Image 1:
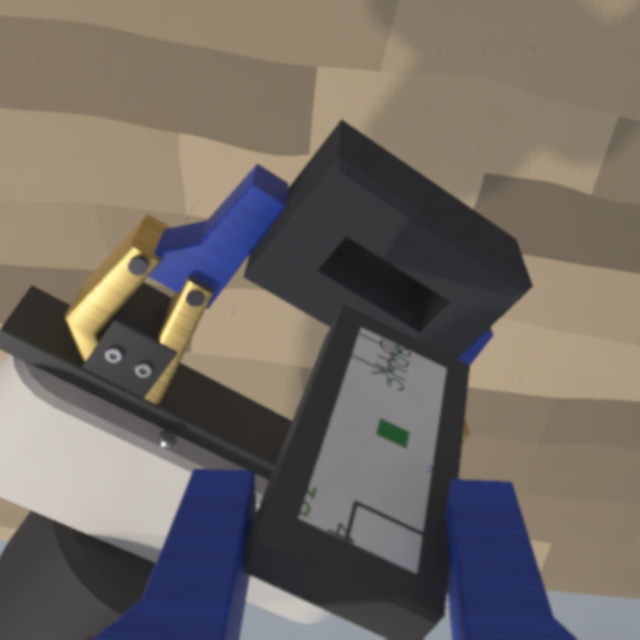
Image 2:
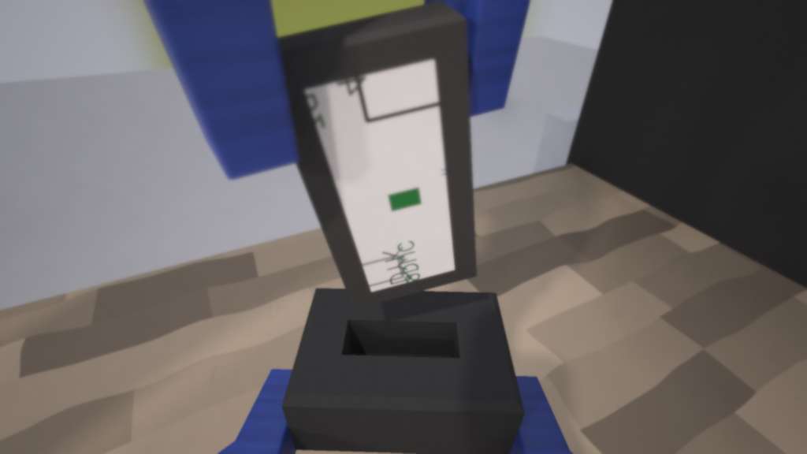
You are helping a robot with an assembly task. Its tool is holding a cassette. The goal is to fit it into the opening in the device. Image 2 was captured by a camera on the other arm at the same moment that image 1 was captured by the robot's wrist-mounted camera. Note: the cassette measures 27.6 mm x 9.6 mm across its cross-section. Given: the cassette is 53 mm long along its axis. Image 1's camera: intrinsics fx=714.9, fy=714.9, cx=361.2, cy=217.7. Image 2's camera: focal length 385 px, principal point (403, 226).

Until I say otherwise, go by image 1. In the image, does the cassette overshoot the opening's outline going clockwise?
No.
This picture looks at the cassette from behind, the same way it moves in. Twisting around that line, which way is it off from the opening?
Counterclockwise.
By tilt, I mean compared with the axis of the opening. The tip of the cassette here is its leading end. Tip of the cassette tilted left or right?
Right
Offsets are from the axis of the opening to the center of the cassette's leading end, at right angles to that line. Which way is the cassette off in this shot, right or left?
It's off to the right.
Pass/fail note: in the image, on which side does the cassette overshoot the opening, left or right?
Right
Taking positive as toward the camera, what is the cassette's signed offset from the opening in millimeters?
-1 mm
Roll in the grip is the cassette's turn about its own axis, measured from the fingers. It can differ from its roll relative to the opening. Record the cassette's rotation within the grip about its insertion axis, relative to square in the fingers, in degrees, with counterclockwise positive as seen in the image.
-22°
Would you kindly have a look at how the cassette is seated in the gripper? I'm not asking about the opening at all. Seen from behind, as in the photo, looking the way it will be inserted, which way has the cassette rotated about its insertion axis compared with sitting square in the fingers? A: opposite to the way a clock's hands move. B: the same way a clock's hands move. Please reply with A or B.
B
